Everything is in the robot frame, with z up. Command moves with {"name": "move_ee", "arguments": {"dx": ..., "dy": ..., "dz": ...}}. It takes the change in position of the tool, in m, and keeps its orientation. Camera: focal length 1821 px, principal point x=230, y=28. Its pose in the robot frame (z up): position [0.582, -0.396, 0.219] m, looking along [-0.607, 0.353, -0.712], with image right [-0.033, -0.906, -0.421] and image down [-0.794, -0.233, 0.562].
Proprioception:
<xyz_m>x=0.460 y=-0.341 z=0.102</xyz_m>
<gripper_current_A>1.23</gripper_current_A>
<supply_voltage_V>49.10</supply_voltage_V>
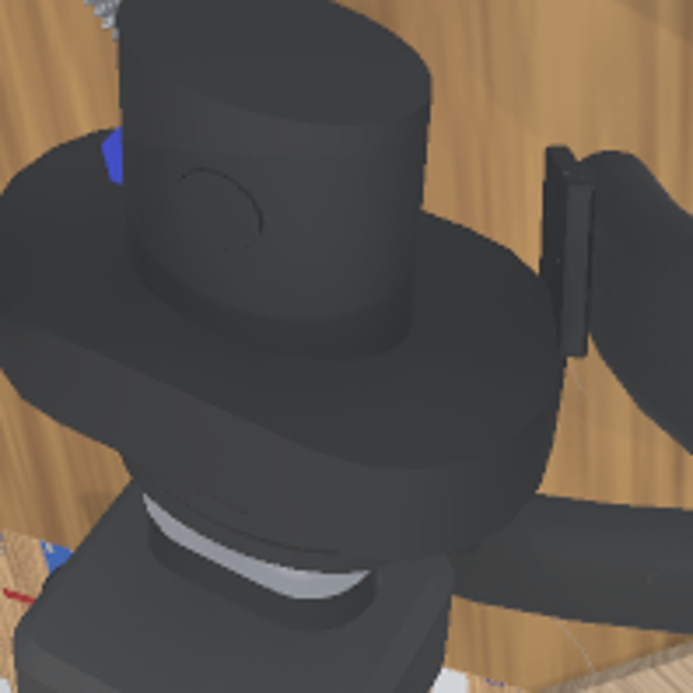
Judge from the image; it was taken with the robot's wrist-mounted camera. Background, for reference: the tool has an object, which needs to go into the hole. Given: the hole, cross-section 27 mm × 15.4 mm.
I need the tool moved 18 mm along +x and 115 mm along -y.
{"name": "move_ee", "arguments": {"dx": 0.018, "dy": -0.115, "dz": 0.000}}
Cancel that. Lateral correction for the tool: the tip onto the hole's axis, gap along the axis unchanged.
{"name": "move_ee", "arguments": {"dx": 0.000, "dy": 0.000, "dz": 0.000}}
